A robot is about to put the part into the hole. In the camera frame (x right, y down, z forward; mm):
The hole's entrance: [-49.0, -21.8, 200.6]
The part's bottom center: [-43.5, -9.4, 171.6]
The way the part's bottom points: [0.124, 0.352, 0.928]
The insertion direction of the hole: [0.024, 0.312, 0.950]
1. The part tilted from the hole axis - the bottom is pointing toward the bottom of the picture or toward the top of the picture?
Down
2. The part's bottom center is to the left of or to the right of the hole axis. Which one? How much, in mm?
Right, 6.1 mm
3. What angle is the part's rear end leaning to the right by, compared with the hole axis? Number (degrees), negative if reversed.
-6
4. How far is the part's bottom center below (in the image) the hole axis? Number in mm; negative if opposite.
+20.8
